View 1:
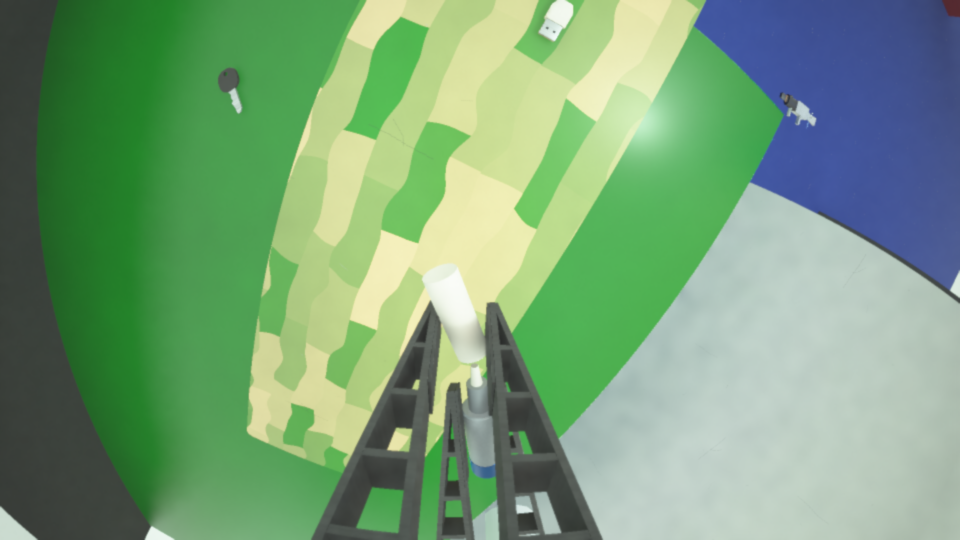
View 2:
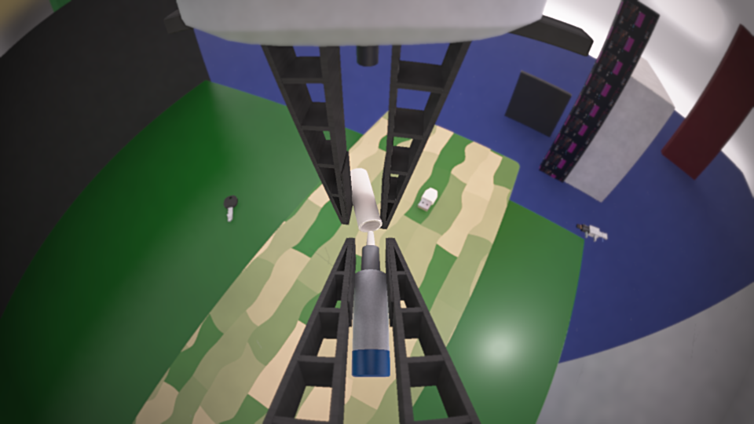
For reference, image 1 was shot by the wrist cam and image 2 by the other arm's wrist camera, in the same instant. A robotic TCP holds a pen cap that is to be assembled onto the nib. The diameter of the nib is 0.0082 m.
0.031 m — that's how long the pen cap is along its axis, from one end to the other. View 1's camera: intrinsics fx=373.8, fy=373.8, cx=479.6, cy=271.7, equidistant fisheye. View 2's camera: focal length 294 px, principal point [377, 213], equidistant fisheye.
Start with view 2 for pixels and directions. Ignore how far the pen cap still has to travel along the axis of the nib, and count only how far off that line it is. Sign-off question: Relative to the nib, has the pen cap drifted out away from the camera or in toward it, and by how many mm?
Out away from the camera, 2.0 mm
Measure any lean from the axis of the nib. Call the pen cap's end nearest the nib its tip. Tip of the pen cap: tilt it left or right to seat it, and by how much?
Left by 13°
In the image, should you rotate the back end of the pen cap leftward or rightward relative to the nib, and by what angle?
Rightward, 13°
